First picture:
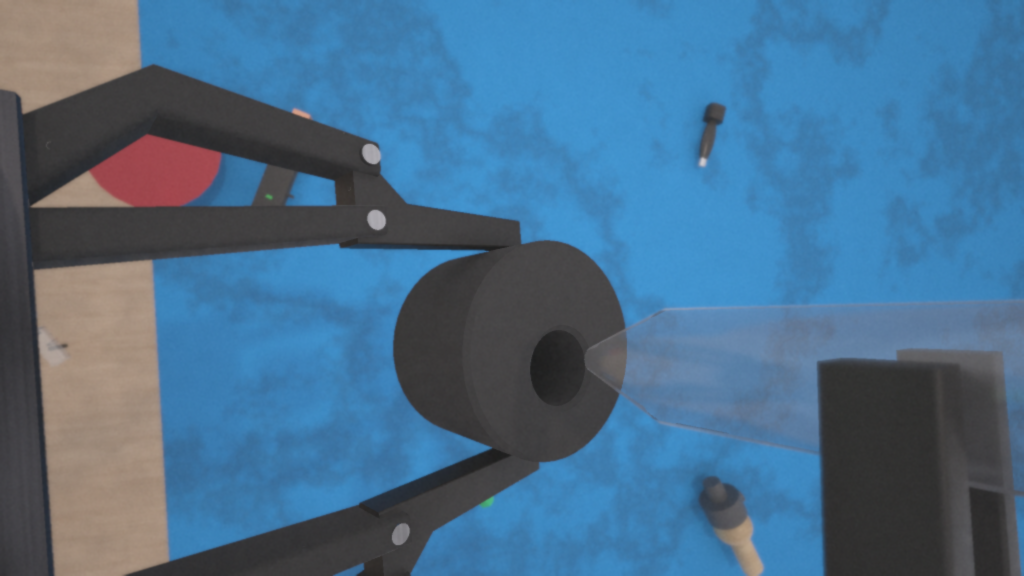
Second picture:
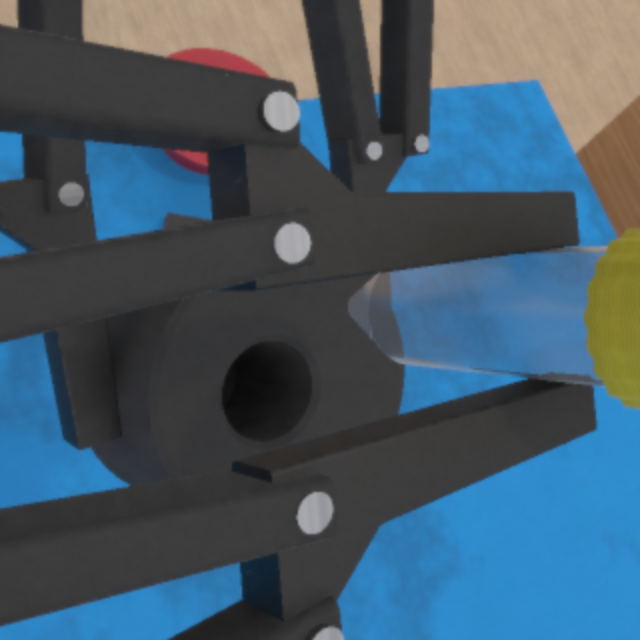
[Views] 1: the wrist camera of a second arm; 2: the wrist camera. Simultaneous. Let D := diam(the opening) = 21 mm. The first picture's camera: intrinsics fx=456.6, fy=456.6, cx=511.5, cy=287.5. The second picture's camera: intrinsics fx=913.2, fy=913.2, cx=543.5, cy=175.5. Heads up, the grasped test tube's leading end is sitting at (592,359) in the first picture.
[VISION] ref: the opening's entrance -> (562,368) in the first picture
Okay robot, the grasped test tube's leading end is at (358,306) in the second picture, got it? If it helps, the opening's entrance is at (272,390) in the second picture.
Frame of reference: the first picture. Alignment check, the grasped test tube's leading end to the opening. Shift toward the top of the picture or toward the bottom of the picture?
down

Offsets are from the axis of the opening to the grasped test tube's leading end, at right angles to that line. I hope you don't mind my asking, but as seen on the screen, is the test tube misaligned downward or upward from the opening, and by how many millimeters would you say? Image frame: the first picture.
Upward, 3 mm

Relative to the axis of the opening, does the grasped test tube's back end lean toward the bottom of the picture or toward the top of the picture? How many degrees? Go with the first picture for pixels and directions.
0°

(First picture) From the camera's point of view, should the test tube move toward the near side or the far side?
Toward the far side.

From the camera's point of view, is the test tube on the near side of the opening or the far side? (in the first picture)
The near side.
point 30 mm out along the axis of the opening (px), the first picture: (655,378)
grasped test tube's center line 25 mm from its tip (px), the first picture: (707,368)
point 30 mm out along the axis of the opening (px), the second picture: (351,402)
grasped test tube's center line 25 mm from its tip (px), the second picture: (439,309)
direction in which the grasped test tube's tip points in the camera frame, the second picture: [-0.71, 0.08, 0.70]
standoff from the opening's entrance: 27 mm
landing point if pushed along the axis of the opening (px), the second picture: (287,305)
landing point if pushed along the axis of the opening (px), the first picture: (512,352)

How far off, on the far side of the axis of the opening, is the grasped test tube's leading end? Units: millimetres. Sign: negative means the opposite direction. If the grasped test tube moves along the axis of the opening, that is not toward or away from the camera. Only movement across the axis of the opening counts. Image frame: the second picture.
+1
